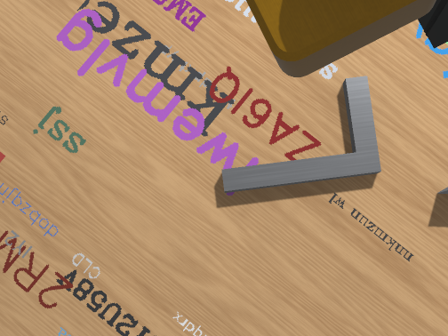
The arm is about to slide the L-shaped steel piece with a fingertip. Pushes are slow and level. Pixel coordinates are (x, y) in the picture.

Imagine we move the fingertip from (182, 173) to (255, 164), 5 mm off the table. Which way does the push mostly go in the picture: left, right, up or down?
right

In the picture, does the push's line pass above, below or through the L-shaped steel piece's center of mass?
Through it

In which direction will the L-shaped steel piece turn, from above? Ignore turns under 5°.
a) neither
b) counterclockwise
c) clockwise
a
